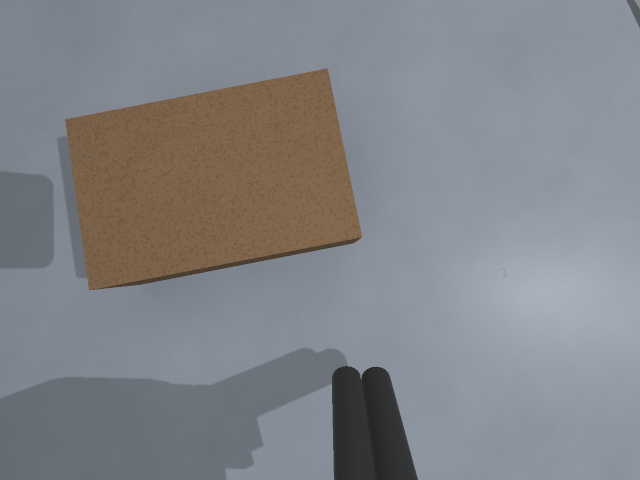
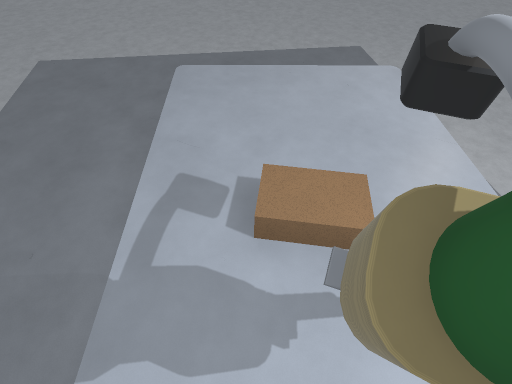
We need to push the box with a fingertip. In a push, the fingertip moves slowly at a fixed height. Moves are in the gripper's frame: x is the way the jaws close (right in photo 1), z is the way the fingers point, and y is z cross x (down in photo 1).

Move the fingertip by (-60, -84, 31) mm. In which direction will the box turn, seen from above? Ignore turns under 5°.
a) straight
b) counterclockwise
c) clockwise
b
